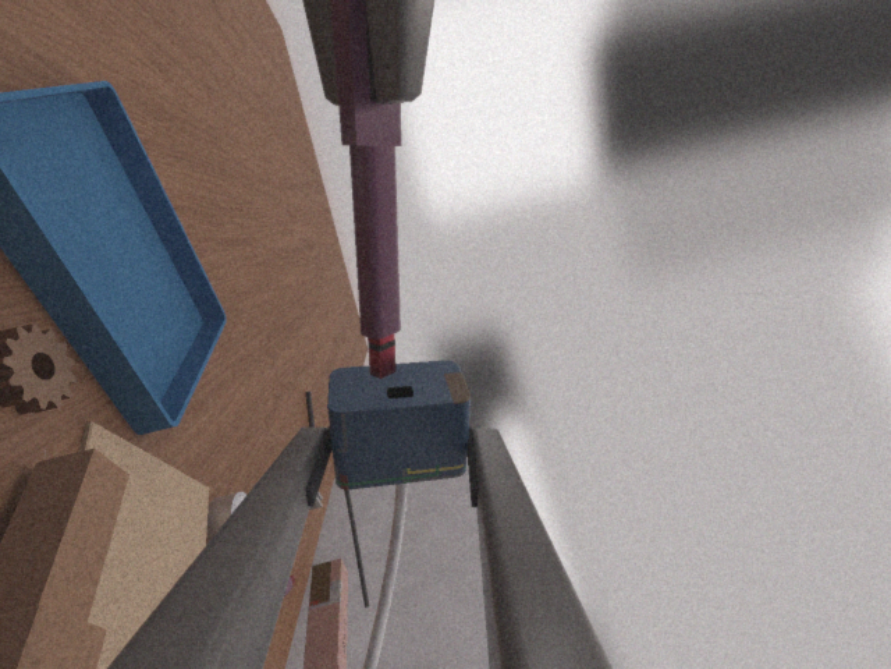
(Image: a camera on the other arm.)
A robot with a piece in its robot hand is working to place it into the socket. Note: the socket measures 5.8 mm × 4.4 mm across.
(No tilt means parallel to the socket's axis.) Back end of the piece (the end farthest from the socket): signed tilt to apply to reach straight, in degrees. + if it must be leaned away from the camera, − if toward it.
-6°

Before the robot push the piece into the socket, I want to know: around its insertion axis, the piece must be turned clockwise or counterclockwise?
Clockwise

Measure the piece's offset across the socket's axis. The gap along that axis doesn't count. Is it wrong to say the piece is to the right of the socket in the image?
Yes

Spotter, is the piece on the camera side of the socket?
Yes

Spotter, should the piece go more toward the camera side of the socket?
No

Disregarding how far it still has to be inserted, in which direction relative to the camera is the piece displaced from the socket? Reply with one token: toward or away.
toward
